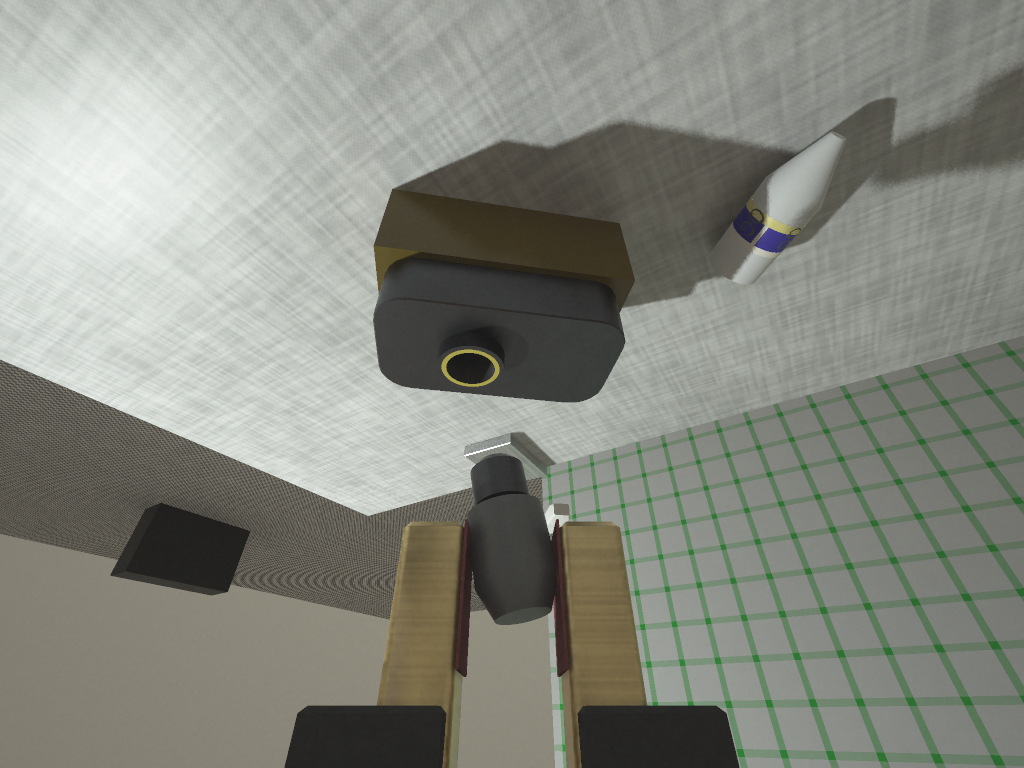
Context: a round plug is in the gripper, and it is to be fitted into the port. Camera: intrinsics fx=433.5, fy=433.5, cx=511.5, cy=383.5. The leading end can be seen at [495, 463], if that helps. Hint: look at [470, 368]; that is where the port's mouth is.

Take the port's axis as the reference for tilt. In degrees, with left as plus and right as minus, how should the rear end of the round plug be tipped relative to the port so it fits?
+10°

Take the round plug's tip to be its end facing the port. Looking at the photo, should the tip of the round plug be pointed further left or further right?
It should be pointed further right.

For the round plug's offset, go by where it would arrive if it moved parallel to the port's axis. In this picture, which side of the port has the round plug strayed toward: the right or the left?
It has strayed toward the right.

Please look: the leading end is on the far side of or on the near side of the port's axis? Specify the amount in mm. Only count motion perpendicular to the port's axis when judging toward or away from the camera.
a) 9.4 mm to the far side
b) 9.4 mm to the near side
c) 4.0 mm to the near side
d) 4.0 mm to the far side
d

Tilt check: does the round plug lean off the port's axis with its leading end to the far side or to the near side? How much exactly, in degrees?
Far side, 4°

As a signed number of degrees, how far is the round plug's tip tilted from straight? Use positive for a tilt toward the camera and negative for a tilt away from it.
-4°
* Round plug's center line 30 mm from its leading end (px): [516, 579]
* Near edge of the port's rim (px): [470, 352]
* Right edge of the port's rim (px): [494, 370]
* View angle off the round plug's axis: 60°
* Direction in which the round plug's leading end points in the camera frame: [-0.18, -0.75, 0.64]
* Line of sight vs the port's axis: 50°
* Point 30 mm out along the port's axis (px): [463, 458]

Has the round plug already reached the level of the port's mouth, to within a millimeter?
No
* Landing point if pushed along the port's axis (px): [497, 378]
